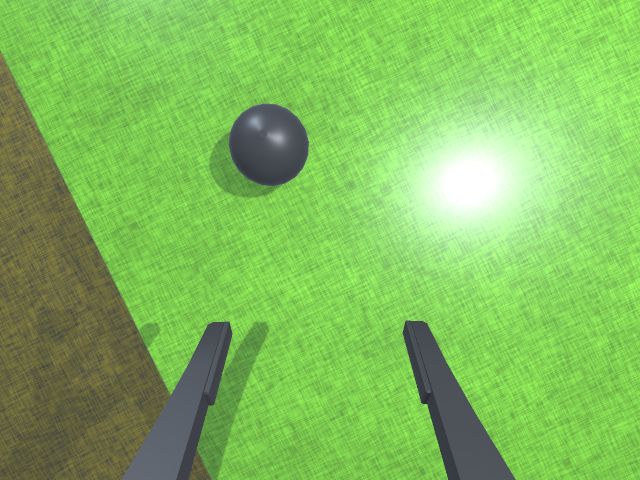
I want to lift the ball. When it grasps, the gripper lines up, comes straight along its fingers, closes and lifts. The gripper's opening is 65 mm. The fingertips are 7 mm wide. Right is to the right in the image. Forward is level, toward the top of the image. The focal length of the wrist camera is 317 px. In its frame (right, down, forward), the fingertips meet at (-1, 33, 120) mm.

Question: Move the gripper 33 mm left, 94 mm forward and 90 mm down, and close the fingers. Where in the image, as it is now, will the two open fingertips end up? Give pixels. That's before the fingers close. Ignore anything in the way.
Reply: (217, 144) and (316, 144)

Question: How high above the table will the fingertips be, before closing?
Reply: 34 mm

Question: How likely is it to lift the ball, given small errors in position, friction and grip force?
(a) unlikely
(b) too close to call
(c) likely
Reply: c

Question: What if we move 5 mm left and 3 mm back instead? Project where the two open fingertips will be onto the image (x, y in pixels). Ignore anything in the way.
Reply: (216, 334) and (389, 333)

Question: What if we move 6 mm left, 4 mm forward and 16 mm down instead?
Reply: (226, 308) and (378, 307)

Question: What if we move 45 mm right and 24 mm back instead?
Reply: (350, 390) and (520, 389)

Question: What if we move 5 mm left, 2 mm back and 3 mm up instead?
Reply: (216, 334) and (392, 333)

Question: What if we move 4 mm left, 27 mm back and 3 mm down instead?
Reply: (224, 393) and (391, 392)

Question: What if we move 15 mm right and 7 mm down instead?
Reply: (272, 322) and (435, 321)

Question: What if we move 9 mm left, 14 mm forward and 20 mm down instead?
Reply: (222, 281) and (370, 281)
